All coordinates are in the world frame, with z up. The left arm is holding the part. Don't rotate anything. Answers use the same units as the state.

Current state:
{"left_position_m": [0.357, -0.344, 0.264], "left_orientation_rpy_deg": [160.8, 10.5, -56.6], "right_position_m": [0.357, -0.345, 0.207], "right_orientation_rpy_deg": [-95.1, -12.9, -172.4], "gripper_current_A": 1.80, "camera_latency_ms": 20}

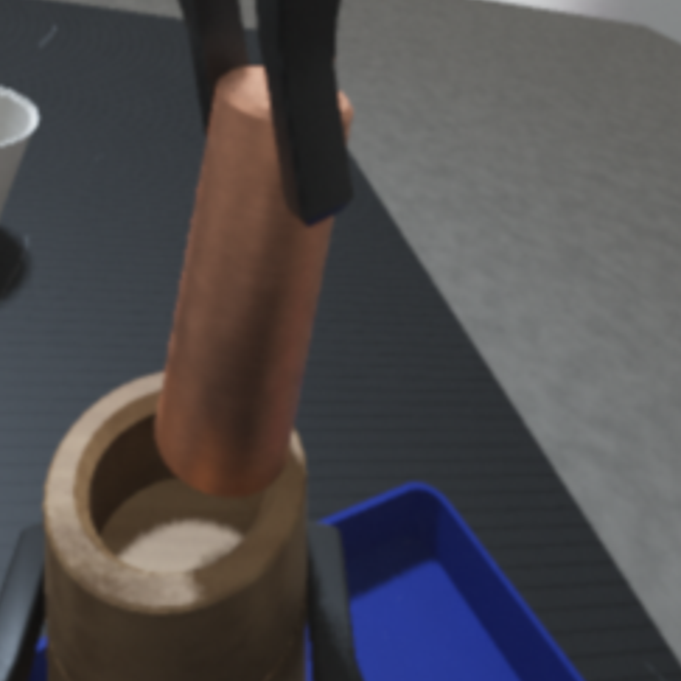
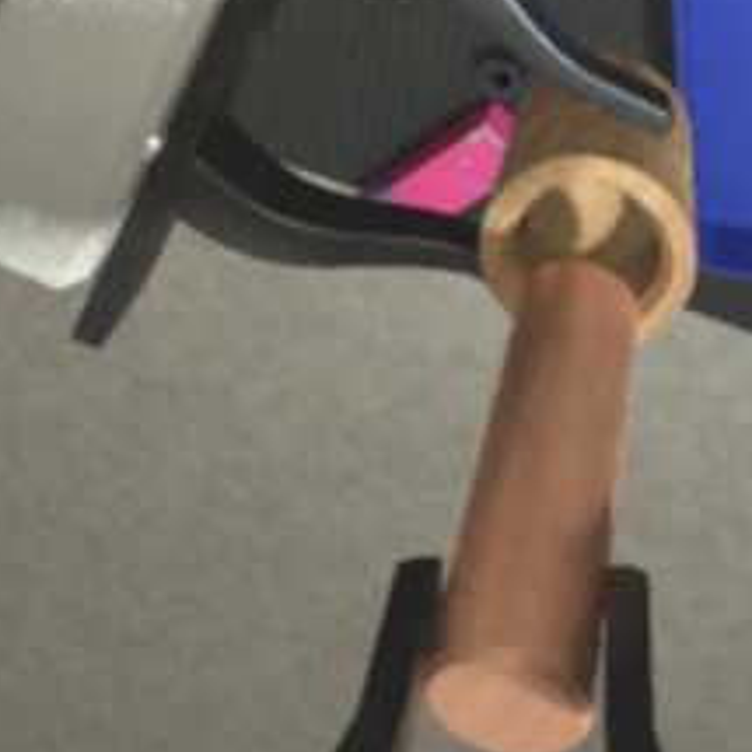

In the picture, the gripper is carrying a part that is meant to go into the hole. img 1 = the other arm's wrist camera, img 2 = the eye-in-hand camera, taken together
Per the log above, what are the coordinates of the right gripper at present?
[0.357, -0.345, 0.207]
